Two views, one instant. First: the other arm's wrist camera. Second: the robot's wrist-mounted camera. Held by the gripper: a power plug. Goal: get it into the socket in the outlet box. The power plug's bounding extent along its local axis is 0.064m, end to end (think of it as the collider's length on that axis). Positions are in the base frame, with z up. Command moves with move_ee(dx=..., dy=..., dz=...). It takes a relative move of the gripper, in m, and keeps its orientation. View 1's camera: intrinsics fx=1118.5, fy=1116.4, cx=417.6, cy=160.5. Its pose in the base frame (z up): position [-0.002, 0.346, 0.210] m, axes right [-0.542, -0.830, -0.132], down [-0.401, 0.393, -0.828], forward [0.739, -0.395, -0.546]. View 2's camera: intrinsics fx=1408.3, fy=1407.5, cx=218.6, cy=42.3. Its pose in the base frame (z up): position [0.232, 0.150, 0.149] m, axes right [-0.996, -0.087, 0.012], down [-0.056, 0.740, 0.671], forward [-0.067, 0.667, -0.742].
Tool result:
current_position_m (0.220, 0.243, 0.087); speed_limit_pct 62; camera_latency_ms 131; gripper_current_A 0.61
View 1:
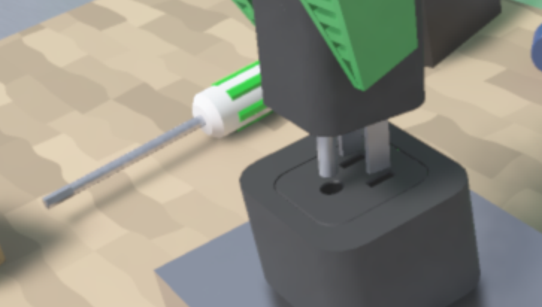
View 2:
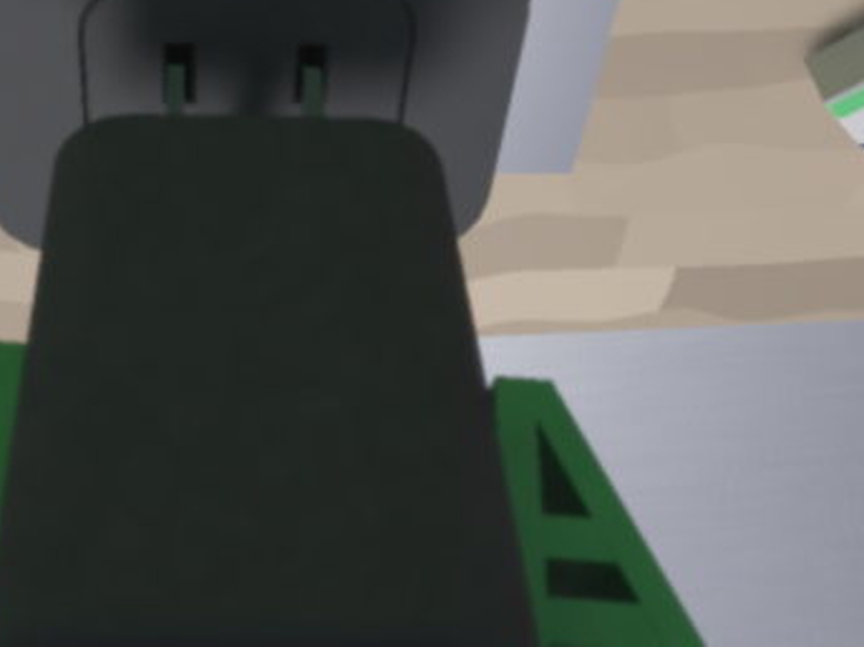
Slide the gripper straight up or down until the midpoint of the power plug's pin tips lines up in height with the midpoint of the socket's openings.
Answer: move_ee(dx=0.000, dy=0.000, dz=-0.003)
